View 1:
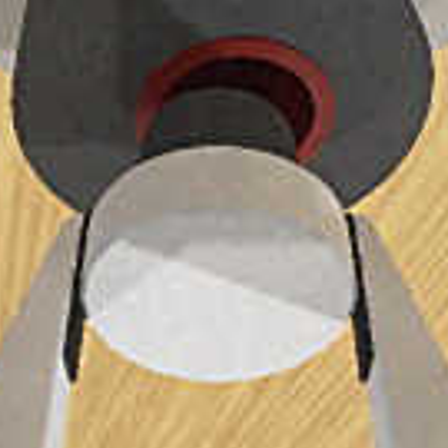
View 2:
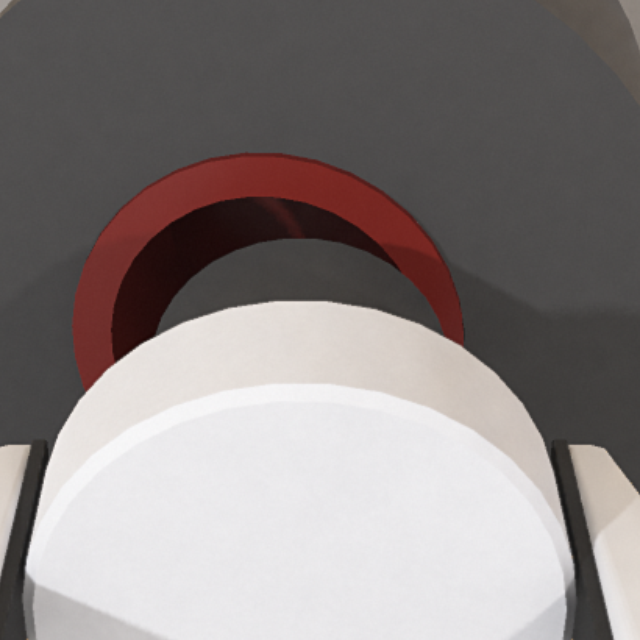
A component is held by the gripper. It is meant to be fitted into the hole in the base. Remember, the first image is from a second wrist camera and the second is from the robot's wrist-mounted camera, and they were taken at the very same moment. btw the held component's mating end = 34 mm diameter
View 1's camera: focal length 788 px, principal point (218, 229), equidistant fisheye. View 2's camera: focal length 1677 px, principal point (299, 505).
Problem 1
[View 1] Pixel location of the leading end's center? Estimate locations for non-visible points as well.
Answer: (218, 150)

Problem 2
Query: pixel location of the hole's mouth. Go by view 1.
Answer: (235, 120)

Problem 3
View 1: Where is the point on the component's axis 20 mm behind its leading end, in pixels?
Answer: (218, 217)

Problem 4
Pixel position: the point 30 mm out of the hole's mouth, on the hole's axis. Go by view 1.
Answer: (251, 227)

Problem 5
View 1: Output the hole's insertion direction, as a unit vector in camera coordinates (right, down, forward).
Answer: [-0.09, -0.77, 0.63]

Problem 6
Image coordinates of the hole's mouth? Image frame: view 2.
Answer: (266, 346)

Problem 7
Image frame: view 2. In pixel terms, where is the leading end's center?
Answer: (299, 372)

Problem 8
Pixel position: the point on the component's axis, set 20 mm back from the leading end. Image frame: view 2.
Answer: (299, 480)

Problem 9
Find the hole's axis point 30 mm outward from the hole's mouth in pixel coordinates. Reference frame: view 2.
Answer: (234, 481)

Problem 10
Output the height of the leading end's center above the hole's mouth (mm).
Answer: 7.9

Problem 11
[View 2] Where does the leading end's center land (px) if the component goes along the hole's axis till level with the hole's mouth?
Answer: (305, 341)

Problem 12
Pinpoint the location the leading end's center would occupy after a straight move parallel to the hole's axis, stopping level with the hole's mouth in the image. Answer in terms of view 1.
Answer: (215, 124)

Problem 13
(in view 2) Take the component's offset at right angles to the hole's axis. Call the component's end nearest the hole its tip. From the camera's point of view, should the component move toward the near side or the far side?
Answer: Toward the far side.

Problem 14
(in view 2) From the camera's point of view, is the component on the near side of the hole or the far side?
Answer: The near side.

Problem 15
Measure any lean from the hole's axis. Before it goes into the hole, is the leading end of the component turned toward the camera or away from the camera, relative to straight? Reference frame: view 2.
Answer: toward

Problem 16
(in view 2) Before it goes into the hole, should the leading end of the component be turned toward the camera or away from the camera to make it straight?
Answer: away
